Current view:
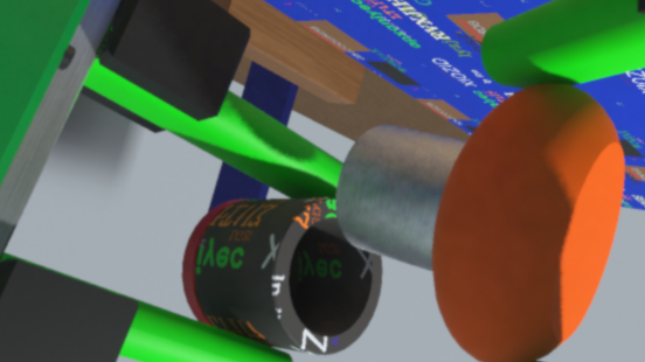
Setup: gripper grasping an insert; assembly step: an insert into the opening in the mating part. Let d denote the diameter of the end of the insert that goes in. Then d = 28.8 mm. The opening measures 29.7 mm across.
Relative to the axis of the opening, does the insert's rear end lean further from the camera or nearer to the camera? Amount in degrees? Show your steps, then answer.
If it were straight, the insert would be seen about 50° from end-on
It's seen about 58° from end-on
Its rear end leans 58 - 50 = 8° further from the camera, so its leading end points nearer to the camera
So: Further, 8°

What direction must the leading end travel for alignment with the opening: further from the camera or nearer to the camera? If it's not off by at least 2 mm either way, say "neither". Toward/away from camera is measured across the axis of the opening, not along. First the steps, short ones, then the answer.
Leading end at (372, 186), opening at (333, 276)
Gap along the axis ≈ 14.7 mm
Pushed straight in, it lands at (325, 188)
Its miss has a component of 9.9 px nearer to the camera
Scale that way ≈ 2.87 px/mm
Offset = 9.9 / 2.87 = 3.4 mm
So: Further

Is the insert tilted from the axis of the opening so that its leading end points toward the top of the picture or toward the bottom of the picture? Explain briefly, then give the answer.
Leading end at (372, 186)
50 mm back along its center line: (582, 241)
If it were straight, that would be at (579, 181)
The difference has a component of 58.9 px toward the bottom of the picture
At about 5.25 px/mm, that's 58.9 / 5.25 = 11.2 mm
Its rear end leans asin(11.2 / 50) = 13° that way, so its leading end points toward the top of the picture
So: Up

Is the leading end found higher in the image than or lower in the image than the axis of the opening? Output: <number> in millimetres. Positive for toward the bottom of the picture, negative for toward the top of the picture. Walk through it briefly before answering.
Leading end at (372, 186), opening at (333, 276)
Gap along the axis ≈ 14.7 mm
Pushed straight in, it lands at (325, 188)
Its miss has a component of 88.7 px toward the top of the picture
Scale that way ≈ 4.1 px/mm
Offset = 88.7 / 4.1 = 21.6 mm
So: -21.6

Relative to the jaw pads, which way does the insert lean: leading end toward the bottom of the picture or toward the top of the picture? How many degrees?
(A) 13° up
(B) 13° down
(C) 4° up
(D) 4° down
A

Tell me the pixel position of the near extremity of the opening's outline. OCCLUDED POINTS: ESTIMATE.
(288, 279)

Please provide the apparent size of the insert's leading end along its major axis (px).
120 px

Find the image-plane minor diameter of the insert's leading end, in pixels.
64 px

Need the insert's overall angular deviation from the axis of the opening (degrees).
15°

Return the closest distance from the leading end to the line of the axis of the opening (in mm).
21.9 mm
